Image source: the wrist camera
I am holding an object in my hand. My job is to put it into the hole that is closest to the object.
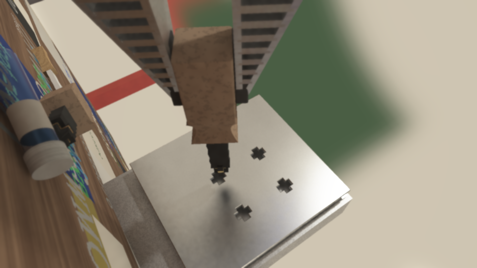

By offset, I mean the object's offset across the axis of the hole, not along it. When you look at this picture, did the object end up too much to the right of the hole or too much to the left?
right
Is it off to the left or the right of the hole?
right
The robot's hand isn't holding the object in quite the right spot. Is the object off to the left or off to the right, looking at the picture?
It's off to the right.
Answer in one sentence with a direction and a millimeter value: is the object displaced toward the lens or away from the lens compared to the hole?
It is displaced 4 mm toward the lens.
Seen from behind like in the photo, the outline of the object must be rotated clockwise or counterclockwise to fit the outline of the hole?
counterclockwise
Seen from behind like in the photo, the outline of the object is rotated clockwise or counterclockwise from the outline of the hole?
clockwise
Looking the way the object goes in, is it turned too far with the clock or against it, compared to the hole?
With it
